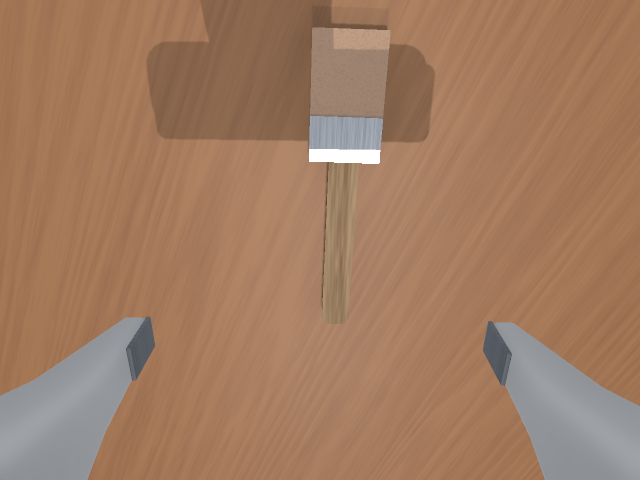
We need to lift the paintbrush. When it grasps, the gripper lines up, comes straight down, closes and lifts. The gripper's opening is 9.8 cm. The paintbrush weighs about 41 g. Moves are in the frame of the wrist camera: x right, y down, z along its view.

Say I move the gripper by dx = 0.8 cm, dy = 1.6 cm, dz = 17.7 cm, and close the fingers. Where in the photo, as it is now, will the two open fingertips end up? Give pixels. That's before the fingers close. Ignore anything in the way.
(259, 302) and (401, 304)

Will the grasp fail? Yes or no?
No

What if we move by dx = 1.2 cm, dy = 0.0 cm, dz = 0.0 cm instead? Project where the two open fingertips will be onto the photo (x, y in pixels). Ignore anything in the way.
(194, 331) and (526, 335)

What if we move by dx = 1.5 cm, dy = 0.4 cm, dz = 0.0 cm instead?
(205, 345) and (537, 350)
